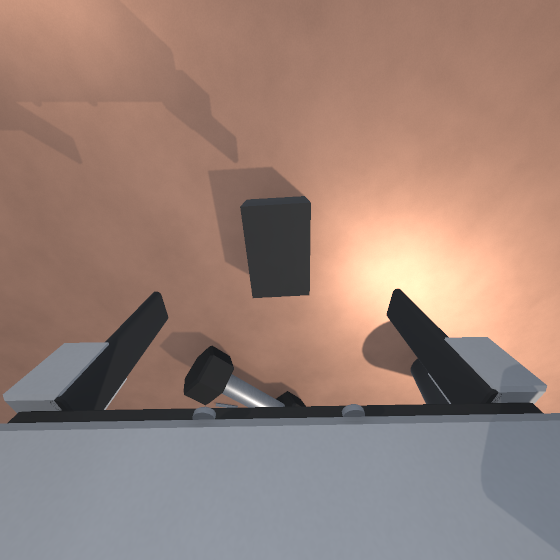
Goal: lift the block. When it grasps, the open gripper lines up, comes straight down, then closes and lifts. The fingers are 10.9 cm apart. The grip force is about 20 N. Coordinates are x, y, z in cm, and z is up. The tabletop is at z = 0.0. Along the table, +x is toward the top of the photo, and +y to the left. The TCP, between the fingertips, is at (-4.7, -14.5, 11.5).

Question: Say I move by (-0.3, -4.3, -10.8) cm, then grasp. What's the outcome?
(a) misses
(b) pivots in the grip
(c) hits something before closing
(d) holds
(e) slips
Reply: c

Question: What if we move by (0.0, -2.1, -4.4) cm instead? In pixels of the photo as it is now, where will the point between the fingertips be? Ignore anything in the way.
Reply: (308, 266)

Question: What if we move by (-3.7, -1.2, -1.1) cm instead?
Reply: (297, 343)

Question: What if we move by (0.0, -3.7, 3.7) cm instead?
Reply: (389, 366)

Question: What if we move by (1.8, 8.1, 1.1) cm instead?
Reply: (74, 285)
